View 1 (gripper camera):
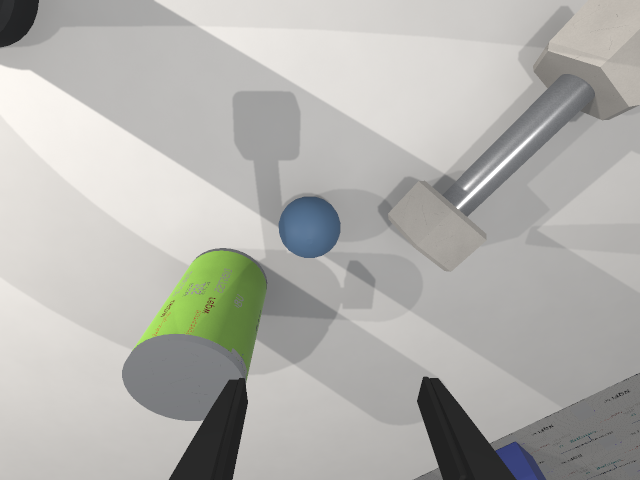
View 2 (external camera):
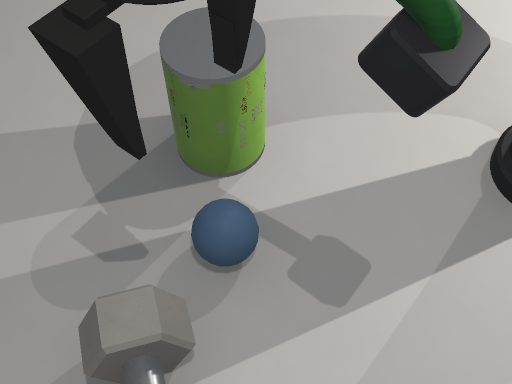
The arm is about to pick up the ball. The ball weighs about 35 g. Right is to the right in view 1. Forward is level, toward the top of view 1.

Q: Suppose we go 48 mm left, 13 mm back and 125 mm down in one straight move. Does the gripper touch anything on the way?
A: Yes.
